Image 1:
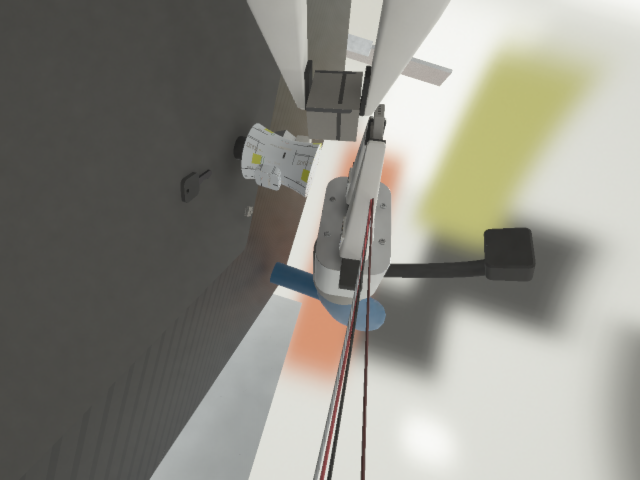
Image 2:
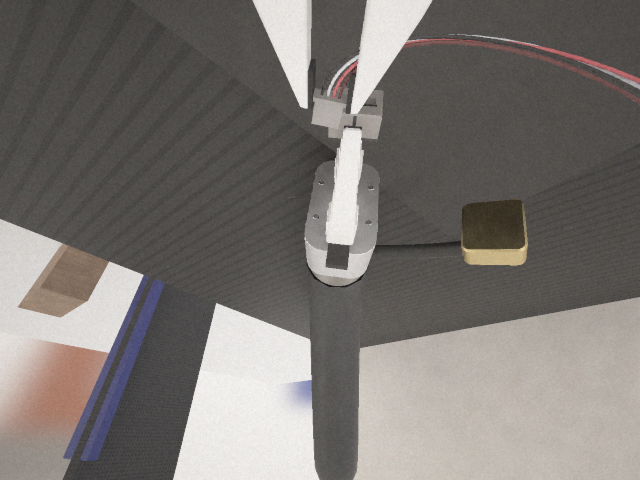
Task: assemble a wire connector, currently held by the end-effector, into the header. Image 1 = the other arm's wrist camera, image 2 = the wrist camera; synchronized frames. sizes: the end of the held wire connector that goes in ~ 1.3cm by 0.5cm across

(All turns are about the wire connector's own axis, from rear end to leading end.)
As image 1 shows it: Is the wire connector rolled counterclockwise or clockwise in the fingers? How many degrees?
0°

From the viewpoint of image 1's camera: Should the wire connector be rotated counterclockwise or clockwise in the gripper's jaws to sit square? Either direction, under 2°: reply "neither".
neither
